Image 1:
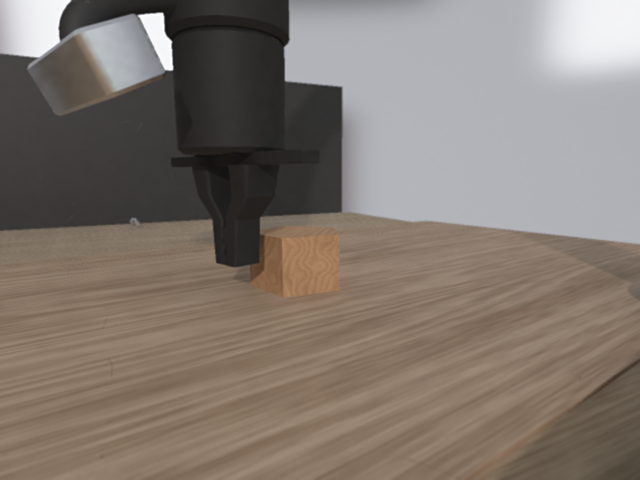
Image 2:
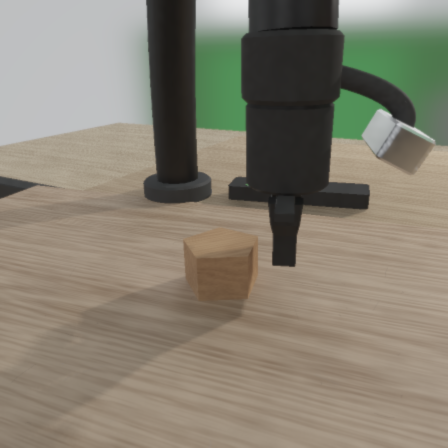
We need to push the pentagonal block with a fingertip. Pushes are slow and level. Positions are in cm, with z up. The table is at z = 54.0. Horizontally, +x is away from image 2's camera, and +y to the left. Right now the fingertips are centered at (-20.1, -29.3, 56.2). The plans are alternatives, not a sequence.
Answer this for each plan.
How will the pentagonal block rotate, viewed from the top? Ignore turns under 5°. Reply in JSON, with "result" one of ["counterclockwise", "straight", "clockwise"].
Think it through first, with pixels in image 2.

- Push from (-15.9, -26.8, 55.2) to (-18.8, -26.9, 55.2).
Center of mass: (221, 263)
Path: (248, 250) to (251, 266)
Looking along the push, its line passes 2.4 cm left of the center of mass.
Pushing on the left turns it clockwise.
Answer: {"result": "clockwise"}

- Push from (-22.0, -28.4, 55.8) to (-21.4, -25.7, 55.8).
Center of mass: (221, 263)
Path: (275, 278) to (237, 275)
Looking along the push, its line passes 1.8 cm left of the center of mass.
Pushing on the left turns it clockwise.
Answer: {"result": "clockwise"}

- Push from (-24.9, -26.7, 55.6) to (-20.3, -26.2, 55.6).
Center of mass: (221, 263)
Path: (254, 303) to (244, 270)
Looking along the push, its line passes 1.6 cm right of the center of mass.
Pushing on the right turns it counterclockwise.
Answer: {"result": "counterclockwise"}

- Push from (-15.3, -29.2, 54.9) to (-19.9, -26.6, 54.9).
Center of mass: (221, 263)
Path: (274, 249) to (248, 275)
Looking along the push, its line passes 2.1 cm left of the center of mass.
Pushing on the left turns it clockwise.
Answer: {"result": "clockwise"}

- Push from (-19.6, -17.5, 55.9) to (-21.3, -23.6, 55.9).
Center of mass: (221, 263)
Path: (131, 264) to (209, 273)
Looking along the push, its line passes 2.1 cm right of the center of mass.
Pushing on the right turns it counterclockwise.
Answer: {"result": "counterclockwise"}

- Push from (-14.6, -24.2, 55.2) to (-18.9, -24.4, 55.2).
Center of mass: (221, 263)
Path: (219, 244) to (221, 266)
The line of the push goes through the center of mass.
That leaves almost no lever to turn it.
Answer: {"result": "straight"}
